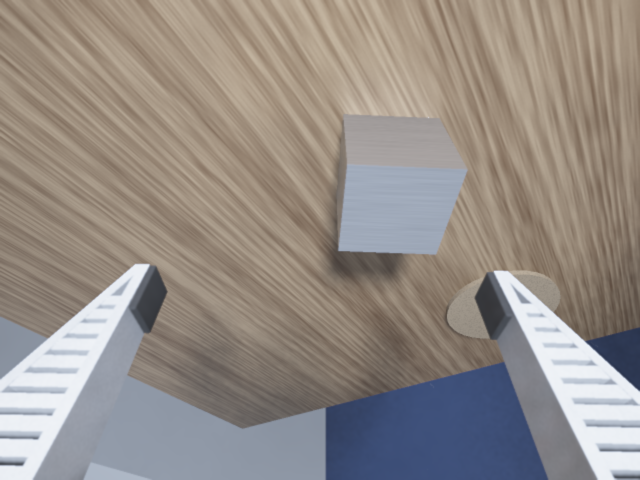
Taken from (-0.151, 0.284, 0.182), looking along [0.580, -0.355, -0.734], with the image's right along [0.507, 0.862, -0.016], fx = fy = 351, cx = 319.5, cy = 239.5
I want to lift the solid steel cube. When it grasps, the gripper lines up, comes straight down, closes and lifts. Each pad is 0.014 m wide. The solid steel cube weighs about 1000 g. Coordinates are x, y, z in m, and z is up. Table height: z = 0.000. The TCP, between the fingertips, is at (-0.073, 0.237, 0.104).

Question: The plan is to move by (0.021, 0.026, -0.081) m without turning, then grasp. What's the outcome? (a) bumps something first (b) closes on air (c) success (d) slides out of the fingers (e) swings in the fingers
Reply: c

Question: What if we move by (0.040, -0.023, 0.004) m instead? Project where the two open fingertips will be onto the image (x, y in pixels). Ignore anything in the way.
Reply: (194, 358) and (449, 363)

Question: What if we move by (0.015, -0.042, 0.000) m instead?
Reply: (118, 332) and (382, 337)

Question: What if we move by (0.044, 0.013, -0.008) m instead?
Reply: (272, 314) and (531, 319)

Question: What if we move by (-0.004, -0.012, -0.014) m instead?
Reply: (145, 254) and (431, 260)

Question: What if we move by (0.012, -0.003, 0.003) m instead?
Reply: (178, 306) and (480, 312)

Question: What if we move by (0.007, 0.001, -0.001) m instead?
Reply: (180, 287) and (486, 292)

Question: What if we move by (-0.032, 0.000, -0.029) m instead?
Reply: (120, 162) and (430, 167)

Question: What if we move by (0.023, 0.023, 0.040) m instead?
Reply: (237, 414) and (636, 422)
